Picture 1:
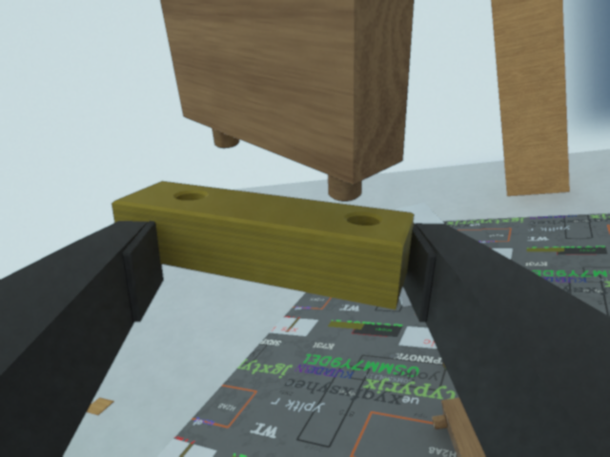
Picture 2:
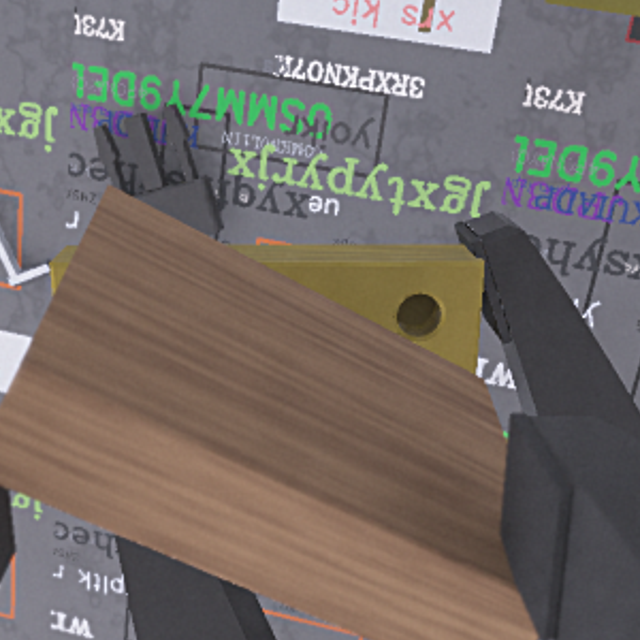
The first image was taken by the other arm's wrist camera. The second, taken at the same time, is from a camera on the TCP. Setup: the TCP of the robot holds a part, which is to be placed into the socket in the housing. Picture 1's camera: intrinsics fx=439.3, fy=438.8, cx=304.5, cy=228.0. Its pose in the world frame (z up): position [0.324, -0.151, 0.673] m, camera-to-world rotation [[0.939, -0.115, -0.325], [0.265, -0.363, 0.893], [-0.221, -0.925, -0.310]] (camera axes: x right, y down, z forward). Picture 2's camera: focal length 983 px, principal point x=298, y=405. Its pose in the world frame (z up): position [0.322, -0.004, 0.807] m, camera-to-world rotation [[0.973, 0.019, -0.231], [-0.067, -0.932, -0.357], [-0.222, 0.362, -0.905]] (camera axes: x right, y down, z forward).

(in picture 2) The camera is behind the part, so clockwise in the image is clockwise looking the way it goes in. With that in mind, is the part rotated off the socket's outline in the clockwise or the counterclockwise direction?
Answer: It's rotated off in the clockwise direction.
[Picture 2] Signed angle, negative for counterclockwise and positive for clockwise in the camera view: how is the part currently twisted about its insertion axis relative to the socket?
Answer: 29°
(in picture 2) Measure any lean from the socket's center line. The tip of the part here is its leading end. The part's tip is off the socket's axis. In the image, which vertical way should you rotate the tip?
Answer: Down
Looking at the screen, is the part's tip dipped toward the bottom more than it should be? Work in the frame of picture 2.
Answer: No
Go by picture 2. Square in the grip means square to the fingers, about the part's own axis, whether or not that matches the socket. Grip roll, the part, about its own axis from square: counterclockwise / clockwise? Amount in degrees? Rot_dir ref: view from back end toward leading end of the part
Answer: clockwise, 29°
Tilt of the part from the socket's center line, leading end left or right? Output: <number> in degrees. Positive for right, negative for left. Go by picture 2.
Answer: 1
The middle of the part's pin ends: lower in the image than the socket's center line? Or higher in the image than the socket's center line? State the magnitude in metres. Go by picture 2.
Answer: higher, 0.0048 m
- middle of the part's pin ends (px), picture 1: x=278, y=166
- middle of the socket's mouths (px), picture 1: x=271, y=206
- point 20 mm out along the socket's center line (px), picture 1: x=270, y=126
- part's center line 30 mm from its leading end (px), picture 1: x=266, y=41
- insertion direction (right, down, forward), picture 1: [-0.02, 0.93, 0.38]
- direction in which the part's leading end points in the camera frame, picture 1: [0.05, 0.85, 0.52]
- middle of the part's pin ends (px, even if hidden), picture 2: x=283, y=303
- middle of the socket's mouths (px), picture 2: x=284, y=317
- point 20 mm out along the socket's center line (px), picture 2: x=285, y=351
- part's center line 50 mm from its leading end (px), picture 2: x=282, y=477
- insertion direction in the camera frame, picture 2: [-0.02, -0.35, 0.94]
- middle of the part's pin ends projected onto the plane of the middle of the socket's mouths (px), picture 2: x=282, y=290
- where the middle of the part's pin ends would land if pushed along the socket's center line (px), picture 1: x=278, y=200
